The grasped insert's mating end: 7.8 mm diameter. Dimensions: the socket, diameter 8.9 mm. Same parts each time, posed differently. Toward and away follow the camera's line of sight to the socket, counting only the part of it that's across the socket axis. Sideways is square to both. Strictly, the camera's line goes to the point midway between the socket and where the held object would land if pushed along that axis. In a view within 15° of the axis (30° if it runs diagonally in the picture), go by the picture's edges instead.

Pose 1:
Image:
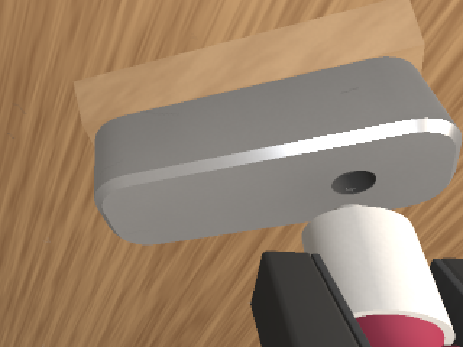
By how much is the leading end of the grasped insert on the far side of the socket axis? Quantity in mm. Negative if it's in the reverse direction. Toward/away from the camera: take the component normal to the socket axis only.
1

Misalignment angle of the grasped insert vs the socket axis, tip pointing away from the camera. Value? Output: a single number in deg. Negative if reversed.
5

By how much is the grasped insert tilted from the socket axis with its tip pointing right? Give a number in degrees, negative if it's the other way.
5

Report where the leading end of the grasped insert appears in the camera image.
[349, 214]

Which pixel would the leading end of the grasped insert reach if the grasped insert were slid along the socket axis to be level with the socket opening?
[339, 189]

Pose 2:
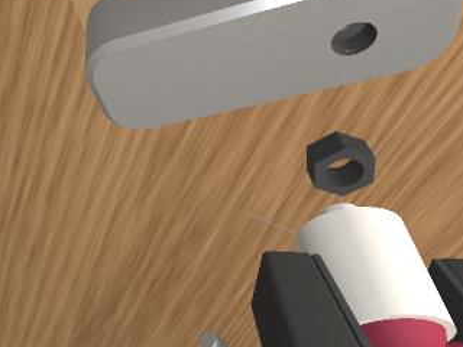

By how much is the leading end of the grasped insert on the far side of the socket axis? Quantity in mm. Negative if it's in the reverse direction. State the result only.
22

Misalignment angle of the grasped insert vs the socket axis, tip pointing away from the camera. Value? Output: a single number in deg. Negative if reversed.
0

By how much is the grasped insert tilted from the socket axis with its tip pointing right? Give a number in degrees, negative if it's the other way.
0

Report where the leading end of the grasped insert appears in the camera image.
[338, 212]

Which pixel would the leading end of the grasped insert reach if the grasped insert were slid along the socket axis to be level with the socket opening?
[303, 126]

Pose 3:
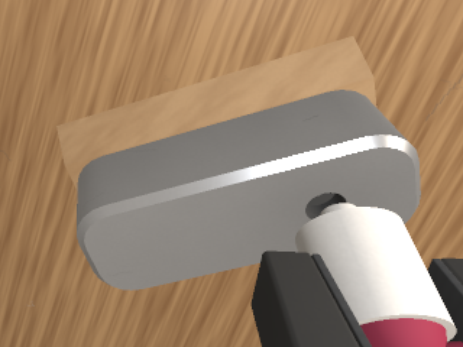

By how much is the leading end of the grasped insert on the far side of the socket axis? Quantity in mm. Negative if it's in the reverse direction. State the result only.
-3

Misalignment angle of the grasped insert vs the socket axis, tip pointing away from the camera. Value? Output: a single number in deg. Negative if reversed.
-10

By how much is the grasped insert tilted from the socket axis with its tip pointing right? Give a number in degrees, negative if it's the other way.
9

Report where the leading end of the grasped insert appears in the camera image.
[338, 212]

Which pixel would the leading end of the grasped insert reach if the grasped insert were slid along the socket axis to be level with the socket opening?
[328, 195]

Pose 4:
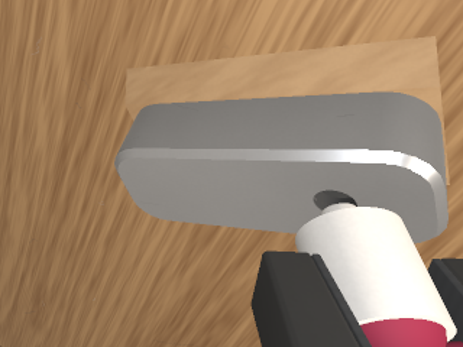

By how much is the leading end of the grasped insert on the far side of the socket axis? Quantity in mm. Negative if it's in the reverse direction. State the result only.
-7

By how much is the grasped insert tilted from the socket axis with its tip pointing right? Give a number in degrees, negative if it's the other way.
-23

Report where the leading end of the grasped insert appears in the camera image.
[338, 212]

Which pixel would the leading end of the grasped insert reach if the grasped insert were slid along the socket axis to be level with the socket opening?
[341, 186]

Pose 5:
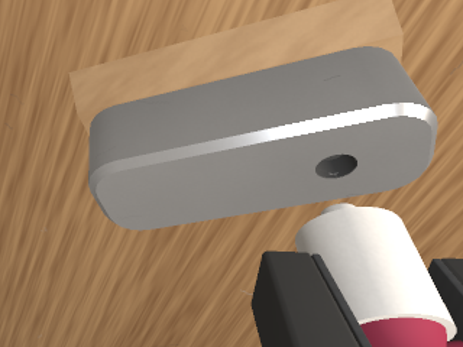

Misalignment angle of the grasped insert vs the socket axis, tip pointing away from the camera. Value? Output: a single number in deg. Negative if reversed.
0

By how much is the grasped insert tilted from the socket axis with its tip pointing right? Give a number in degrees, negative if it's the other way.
0

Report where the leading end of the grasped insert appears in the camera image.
[338, 212]

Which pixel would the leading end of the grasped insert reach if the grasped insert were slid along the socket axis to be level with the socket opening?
[321, 169]
